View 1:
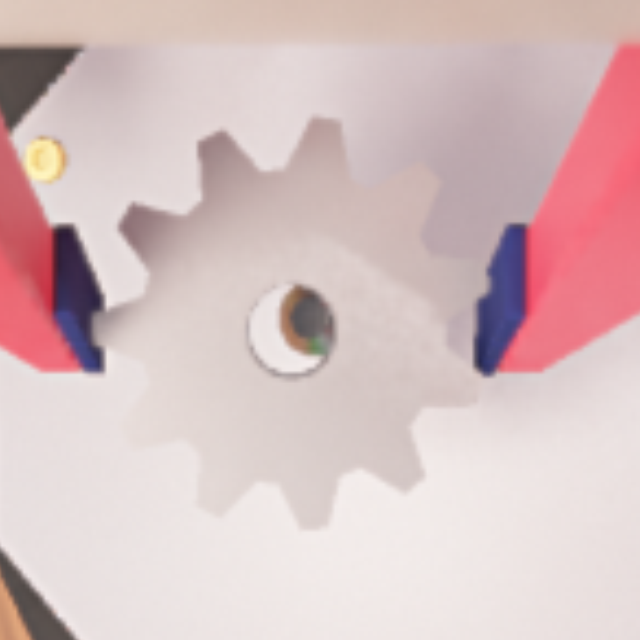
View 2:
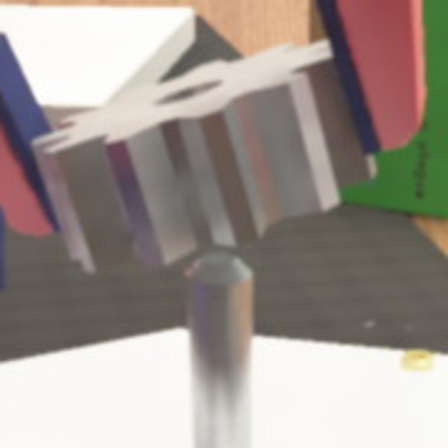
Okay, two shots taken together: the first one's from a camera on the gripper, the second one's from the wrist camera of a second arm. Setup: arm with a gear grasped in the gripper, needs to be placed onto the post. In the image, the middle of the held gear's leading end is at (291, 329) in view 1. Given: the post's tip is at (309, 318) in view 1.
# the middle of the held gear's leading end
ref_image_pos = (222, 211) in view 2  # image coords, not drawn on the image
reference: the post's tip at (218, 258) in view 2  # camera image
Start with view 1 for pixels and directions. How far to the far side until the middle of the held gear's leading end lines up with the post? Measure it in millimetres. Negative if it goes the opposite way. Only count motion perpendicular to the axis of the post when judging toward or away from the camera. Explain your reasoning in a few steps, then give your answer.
View 1: leading end at (291, 329), post at (309, 318)
View 2: leading end at (222, 211), post at (218, 258)
Let g be the gap along the axis, d the offset away from view 1's camera, and s the offset downward in view 1
s ≈ 0.8 mm
In view 1 it looks 1.7 mm out along the axis: 0.27 g + 0.96 d - 0.01 s = 1.7
In view 2 it looks 5.1 mm out along the axis: 0.95 g - 0.05 d + 0.3 s = 5.1
Solving: g = 5.1 mm, d = 0.3 mm
Answer: -0.3
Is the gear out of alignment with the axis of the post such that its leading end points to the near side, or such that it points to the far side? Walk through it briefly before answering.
Leading end at (291, 329)
10 mm back along its center line: (291, 330)
If it were straight, that would be at (261, 332)
The difference has a component of 29.4 px to the near side
At about 10.51 px/mm, that's 29.4 / 10.51 = 2.8 mm
Its rear end leans asin(2.8 / 10) = 16° that way, so its leading end points to the far side
Answer: Far side
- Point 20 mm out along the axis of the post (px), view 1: (248, 324)
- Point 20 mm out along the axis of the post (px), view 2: (215, 71)
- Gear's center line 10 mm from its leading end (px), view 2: (195, 121)
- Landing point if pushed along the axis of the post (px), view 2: (223, 256)
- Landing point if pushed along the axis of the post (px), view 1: (305, 327)
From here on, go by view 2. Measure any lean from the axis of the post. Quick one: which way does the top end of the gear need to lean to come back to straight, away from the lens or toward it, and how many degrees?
Toward the lens, 3°
